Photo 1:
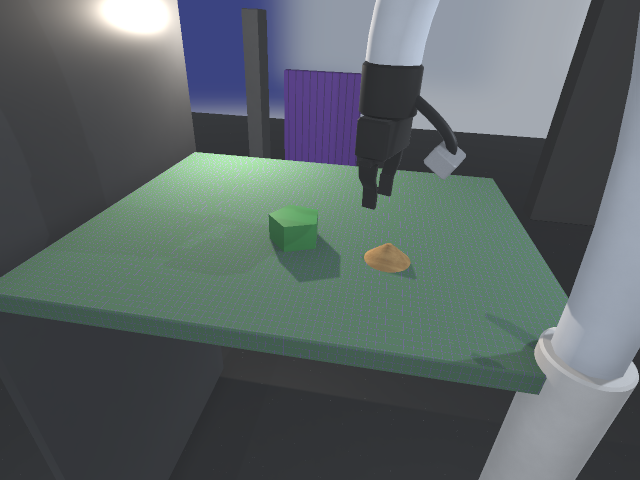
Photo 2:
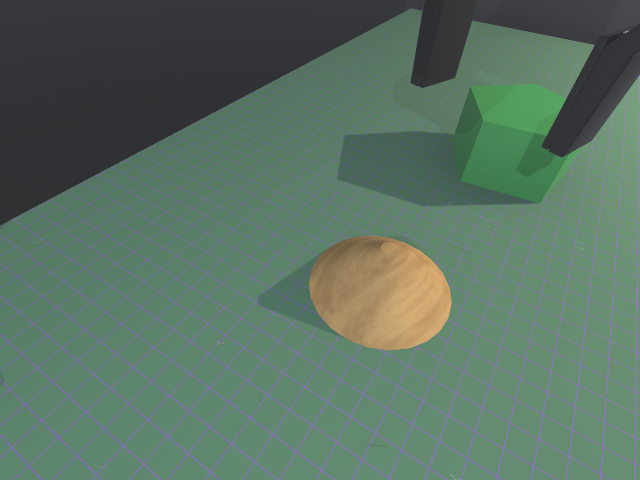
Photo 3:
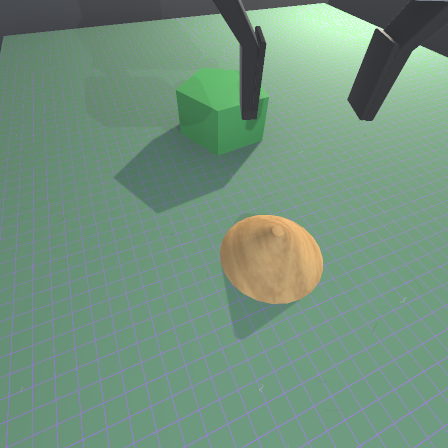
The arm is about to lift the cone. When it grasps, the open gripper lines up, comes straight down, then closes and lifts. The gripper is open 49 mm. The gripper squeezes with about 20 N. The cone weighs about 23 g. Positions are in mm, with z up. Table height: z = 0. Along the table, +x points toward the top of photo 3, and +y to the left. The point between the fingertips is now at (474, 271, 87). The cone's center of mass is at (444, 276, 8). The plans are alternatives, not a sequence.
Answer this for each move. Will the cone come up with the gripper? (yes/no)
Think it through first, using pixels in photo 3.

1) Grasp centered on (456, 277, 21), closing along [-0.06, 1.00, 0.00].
Open fingertips: (236, 221) and (310, 219)
Their height above the table: 21 mm
Way in: clear.
The fingers overlap it by 6 mm from their tips.
They meet a corner or a slope.
That's too steep for friction to hold.
Answer: no

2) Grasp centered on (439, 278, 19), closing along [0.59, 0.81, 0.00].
Open fingertips: (240, 226) and (310, 266)
Their height above the table: 19 mm
Way in: clear.
The fingers overlap it by 8 mm from their tips.
They meet a corner or a slope.
That's too steep for friction to hold.
Answer: no
